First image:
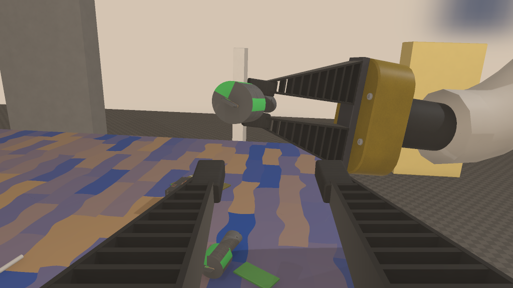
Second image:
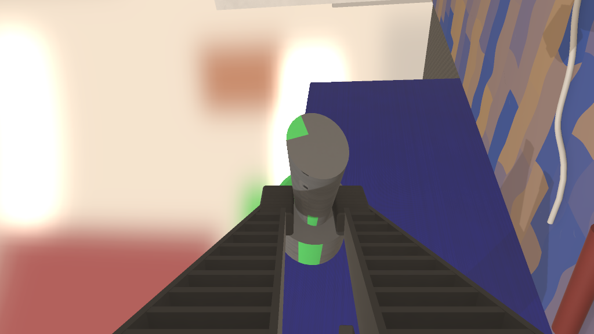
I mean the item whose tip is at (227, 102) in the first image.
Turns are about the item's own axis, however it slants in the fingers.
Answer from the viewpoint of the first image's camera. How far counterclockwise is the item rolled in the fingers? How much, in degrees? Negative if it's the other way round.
-18
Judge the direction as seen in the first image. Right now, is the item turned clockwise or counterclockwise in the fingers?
clockwise
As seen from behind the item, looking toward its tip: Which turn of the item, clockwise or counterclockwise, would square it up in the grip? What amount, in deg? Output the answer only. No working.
18° clockwise
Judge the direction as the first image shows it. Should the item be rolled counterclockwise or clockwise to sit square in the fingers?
counterclockwise
